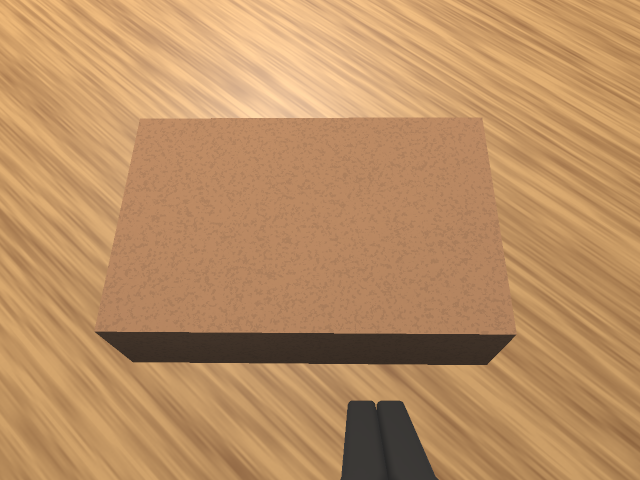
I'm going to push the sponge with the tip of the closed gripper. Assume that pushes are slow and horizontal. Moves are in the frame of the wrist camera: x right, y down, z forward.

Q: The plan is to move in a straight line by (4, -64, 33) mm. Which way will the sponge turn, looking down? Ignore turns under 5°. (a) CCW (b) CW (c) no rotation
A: a
